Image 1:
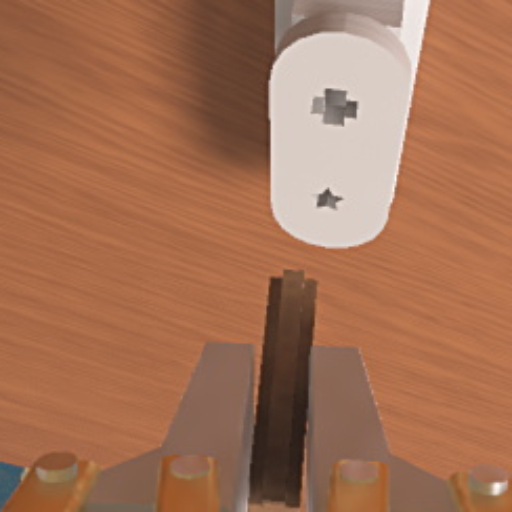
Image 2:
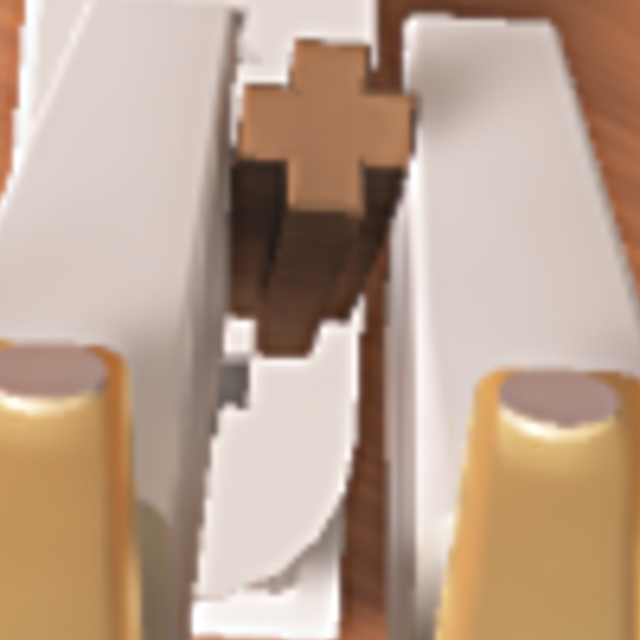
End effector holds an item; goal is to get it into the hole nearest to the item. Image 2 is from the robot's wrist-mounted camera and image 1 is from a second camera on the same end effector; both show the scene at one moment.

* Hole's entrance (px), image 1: (334, 107)
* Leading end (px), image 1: (293, 282)
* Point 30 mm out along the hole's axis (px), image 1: (316, 226)
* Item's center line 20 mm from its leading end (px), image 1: (284, 381)
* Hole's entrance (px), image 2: (196, 377)
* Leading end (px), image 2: (283, 293)
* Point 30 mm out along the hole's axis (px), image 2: (227, 316)
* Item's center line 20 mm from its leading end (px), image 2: (301, 227)
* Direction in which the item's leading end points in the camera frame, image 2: [-0.11, 0.21, 0.97]
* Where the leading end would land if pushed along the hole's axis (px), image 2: (227, 386)
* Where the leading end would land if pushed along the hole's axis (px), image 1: (322, 103)
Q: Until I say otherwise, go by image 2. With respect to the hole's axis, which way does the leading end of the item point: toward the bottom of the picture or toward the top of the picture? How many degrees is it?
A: 1° down
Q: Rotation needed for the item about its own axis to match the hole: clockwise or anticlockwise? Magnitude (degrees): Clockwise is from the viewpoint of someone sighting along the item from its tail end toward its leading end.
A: 0°
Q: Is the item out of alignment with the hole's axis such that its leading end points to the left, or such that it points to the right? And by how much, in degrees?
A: 3° right
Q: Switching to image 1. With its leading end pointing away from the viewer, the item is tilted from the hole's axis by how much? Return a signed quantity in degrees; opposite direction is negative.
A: -1
